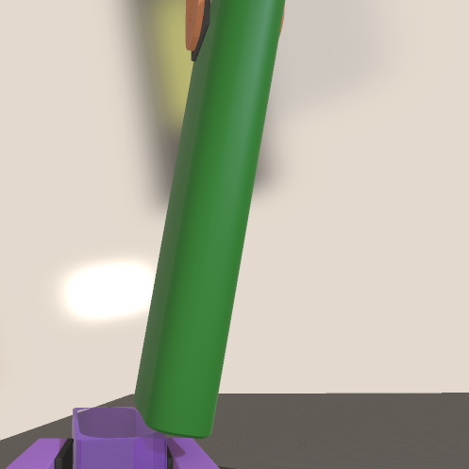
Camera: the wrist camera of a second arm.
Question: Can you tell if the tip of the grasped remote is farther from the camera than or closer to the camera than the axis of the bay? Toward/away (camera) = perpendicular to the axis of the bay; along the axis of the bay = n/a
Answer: Closer

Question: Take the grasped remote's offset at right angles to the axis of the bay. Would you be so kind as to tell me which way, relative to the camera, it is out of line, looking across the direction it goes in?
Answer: Toward the camera

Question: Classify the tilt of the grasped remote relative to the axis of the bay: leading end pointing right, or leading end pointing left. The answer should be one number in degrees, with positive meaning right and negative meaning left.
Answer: -9

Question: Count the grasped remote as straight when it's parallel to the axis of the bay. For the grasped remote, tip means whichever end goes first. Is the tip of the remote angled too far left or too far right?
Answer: Too far left

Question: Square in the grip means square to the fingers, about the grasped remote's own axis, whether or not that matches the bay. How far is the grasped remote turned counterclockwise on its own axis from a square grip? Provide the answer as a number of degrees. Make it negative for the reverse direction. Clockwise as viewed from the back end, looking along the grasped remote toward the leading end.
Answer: 0

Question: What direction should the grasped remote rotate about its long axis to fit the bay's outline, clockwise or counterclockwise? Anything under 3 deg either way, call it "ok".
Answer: Counterclockwise

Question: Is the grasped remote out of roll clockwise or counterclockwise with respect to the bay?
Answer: Clockwise

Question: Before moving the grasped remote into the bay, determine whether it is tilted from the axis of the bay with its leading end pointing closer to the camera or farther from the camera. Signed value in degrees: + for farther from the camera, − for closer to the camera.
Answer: 1

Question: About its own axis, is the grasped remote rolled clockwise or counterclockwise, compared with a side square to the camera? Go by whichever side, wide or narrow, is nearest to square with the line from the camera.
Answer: Counterclockwise
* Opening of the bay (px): x=111, y=419
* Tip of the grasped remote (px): x=166, y=416
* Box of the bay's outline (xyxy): [76, 407, 155, 437]
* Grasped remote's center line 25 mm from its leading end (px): x=180, y=339
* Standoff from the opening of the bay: 2.2 mm
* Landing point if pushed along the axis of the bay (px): x=166, y=423
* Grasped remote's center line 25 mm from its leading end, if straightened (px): x=167, y=338
